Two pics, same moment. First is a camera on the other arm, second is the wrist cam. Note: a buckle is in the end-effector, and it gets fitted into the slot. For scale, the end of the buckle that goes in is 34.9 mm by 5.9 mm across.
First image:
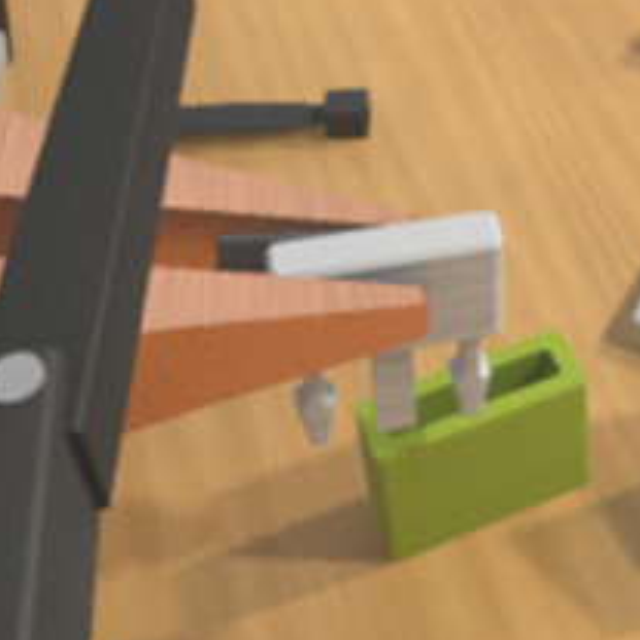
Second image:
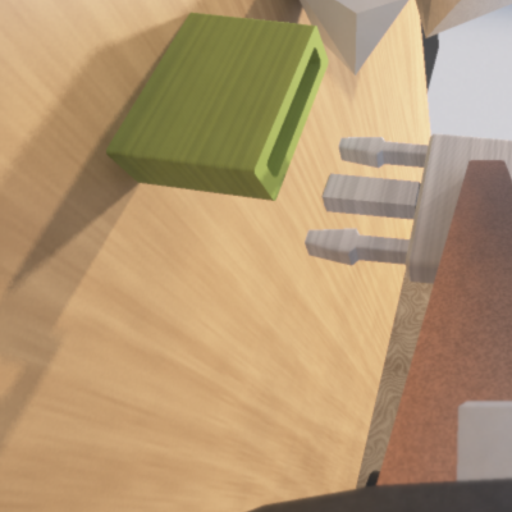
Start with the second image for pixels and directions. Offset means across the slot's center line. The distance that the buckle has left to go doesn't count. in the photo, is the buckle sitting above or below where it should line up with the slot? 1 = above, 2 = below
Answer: 2
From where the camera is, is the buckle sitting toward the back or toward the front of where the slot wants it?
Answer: front
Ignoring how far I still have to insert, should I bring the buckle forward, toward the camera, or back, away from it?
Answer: I should bring it back.
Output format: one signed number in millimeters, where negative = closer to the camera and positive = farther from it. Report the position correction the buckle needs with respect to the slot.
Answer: 1.7
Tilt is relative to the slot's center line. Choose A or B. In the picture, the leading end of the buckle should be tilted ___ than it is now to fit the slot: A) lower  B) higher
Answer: B
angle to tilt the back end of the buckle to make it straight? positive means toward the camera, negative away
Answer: +2°
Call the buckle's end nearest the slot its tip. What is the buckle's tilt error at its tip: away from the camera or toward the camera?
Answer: The tip is off by 2° toward the camera.
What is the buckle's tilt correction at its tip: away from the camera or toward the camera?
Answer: The tip needs 2° away from the camera.
